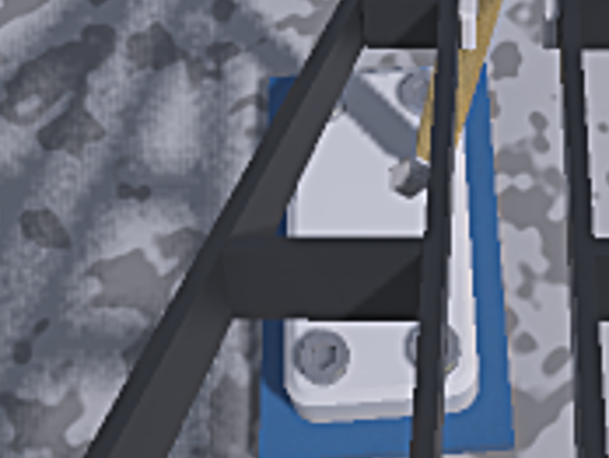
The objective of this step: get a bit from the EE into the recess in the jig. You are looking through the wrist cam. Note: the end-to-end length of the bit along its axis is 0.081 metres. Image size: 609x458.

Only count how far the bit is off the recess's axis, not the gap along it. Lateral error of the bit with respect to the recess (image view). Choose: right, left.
Right

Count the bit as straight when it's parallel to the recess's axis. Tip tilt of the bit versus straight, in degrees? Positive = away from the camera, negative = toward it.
+3°

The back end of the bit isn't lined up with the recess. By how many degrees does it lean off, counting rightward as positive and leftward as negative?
+8°

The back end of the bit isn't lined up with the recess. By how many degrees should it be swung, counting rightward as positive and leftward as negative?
-8°
